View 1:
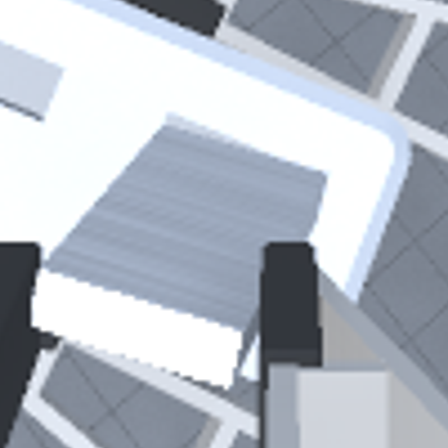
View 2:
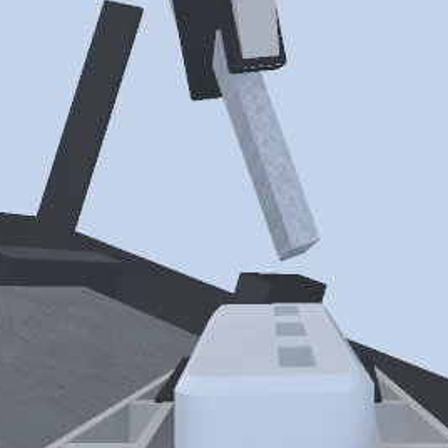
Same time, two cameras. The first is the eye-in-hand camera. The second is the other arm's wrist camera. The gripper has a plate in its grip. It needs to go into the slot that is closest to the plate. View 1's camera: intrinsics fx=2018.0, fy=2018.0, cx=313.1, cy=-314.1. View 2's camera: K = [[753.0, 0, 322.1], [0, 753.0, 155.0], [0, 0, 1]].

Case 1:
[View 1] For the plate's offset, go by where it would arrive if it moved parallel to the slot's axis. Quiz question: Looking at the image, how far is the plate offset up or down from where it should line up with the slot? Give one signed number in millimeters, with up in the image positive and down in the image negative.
+1.0 mm
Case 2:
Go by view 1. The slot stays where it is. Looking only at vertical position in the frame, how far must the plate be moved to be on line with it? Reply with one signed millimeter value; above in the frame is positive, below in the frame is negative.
-1.0 mm
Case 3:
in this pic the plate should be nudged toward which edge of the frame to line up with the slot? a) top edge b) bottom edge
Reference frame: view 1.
b
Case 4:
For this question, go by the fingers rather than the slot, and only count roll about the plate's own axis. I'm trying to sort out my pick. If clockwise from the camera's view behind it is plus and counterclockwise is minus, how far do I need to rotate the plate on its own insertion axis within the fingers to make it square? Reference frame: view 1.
-13.2°
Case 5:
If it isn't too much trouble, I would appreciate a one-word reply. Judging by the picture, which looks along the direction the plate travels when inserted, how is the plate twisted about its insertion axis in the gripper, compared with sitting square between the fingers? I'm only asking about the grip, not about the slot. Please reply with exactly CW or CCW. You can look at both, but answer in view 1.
CW
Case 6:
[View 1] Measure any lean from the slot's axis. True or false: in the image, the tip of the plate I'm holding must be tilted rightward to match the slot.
False
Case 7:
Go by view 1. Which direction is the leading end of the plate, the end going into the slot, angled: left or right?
right
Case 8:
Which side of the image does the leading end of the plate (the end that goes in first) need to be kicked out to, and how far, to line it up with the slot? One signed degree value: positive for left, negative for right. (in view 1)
14.8°
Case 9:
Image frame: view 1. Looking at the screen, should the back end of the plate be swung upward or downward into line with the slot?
upward
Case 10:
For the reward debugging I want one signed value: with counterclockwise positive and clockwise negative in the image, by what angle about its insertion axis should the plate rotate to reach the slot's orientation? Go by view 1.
-7.9°
